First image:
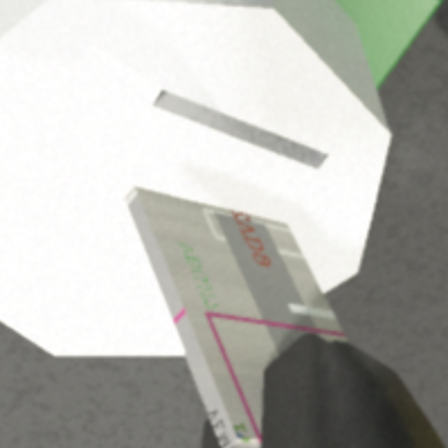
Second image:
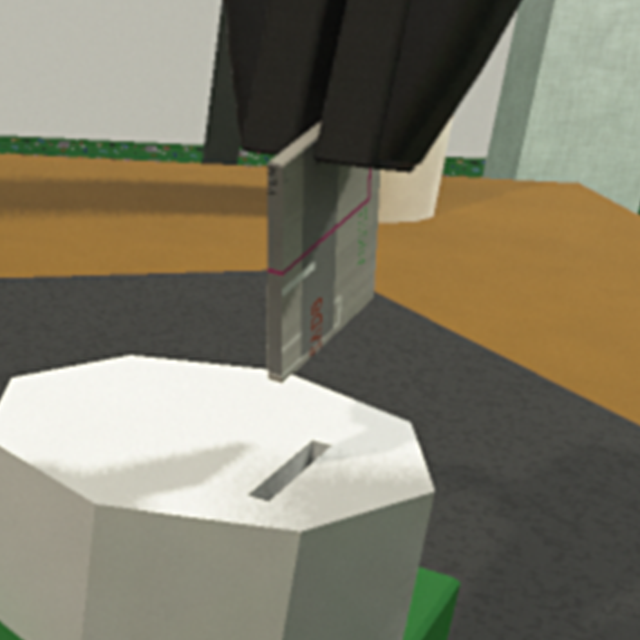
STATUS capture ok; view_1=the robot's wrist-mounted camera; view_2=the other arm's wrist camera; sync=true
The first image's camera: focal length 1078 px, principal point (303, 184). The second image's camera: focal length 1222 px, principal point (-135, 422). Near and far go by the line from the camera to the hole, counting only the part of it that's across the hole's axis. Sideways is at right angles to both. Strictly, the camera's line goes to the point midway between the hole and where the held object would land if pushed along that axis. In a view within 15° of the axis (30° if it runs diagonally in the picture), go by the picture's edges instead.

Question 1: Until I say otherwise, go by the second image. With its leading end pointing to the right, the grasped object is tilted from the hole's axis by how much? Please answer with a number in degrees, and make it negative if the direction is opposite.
6
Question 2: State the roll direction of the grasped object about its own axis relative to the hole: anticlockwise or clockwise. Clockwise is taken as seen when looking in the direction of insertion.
clockwise
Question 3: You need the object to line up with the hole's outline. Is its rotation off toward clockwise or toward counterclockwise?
It's off toward clockwise.
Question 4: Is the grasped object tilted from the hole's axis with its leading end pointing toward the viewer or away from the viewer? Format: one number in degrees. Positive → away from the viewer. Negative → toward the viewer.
18
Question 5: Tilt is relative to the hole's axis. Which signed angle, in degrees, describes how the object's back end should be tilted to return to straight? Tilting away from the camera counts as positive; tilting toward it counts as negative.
+18°
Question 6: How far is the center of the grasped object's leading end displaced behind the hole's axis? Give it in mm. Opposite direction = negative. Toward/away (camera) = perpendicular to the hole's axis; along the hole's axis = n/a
5.7
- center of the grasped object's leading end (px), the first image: (210, 210)
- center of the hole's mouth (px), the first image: (243, 131)
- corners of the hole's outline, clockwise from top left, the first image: (161, 88), (330, 154), (318, 170), (150, 106)
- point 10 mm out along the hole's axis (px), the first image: (250, 180)
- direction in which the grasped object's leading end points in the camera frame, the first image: [-0.39, -0.72, 0.57]
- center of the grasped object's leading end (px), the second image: (322, 338)
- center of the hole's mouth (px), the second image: (291, 468)
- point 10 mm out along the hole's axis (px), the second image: (303, 402)
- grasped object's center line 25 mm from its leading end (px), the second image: (326, 173)
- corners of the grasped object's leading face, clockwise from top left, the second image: (267, 380), (359, 294), (373, 298), (282, 385)
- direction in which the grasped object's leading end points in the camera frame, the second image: [0.20, 0.79, 0.58]
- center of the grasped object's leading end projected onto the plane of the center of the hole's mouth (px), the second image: (302, 455)
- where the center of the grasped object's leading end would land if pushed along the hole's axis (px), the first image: (201, 119)
